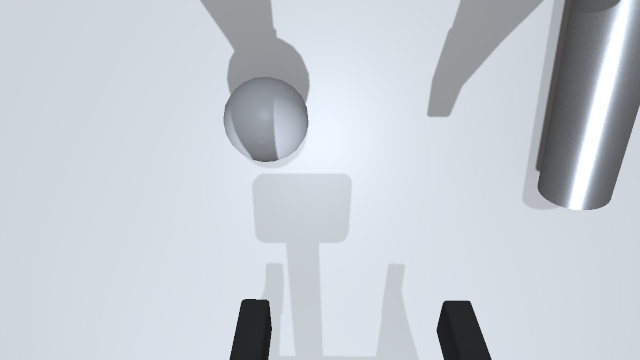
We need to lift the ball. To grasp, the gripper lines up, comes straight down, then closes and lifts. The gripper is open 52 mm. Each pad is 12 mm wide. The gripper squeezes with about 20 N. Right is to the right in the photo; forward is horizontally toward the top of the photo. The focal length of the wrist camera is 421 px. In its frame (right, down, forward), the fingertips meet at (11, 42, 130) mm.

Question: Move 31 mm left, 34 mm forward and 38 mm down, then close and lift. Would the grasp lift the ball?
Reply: No.

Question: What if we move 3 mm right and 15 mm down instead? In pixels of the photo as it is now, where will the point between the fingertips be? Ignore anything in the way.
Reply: (359, 279)

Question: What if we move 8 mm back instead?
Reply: (353, 332)

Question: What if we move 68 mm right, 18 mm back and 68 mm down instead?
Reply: (489, 222)

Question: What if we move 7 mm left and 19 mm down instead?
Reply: (331, 270)

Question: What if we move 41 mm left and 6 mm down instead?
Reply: (224, 299)

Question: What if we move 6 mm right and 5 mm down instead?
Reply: (373, 301)

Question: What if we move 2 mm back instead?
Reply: (354, 318)
